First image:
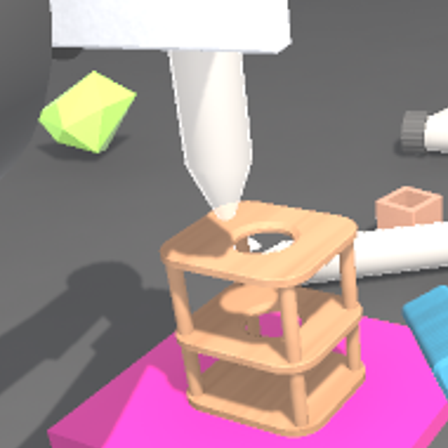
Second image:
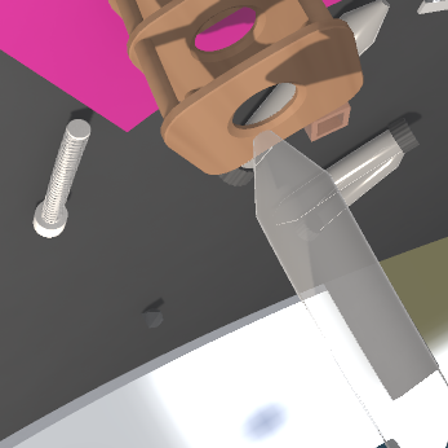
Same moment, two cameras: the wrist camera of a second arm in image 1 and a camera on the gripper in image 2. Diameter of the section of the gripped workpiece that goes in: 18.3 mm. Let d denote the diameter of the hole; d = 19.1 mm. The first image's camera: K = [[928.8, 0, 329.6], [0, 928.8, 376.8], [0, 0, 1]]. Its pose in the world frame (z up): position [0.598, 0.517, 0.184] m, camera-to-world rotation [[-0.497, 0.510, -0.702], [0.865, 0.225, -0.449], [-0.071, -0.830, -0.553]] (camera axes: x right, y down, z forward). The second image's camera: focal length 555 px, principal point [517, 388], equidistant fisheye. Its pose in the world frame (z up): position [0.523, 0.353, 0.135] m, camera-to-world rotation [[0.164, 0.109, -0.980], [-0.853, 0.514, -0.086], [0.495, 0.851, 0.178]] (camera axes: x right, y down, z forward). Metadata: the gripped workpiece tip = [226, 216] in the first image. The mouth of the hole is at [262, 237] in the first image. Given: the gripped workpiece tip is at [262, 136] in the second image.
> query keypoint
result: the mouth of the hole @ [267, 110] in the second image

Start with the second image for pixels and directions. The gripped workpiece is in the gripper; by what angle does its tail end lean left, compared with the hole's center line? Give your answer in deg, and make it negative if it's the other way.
1
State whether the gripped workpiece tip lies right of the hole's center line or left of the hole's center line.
Left
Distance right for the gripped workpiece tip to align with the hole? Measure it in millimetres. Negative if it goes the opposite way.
3.9
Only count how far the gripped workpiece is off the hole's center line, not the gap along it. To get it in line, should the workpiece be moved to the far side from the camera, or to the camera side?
To the far side from the camera, 19.3 mm.
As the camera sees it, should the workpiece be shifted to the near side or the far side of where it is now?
the far side
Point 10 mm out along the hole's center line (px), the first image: [259, 206]
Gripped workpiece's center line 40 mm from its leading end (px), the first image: [207, 73]
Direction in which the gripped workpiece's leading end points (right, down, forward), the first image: [0.06, 0.83, 0.55]
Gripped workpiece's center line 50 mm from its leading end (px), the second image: [367, 330]
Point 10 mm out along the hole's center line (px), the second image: [283, 139]
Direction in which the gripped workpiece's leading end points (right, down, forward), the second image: [-0.48, -0.85, -0.18]
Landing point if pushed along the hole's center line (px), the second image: [236, 86]
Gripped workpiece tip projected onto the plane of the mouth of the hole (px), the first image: [233, 265]
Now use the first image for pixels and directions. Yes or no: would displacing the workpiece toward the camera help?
No
